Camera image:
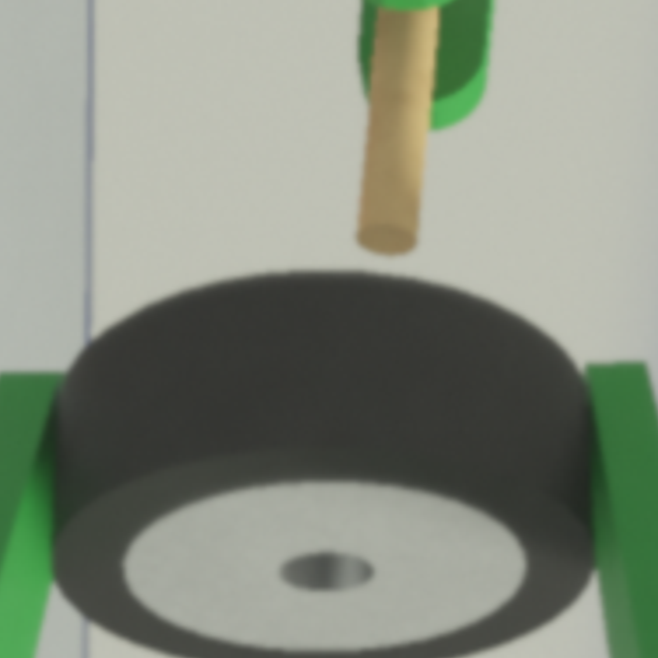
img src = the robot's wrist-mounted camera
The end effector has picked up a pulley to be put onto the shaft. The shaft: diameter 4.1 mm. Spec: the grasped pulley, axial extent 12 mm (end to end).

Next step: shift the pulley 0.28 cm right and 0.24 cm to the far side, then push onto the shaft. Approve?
Not yet. Tilt the pulley's rear end 5° left, pivoting on its leading end. Then make that move, and guide it straight on.
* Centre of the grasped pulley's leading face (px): (326, 398)
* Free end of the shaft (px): (386, 240)
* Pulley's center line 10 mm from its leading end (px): (326, 545)
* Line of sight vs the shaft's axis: 59°
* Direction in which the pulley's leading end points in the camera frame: [-0.05, -0.87, 0.48]
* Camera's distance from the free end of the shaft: 16.2 cm
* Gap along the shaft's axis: 1.32 cm
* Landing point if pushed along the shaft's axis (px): (345, 216)
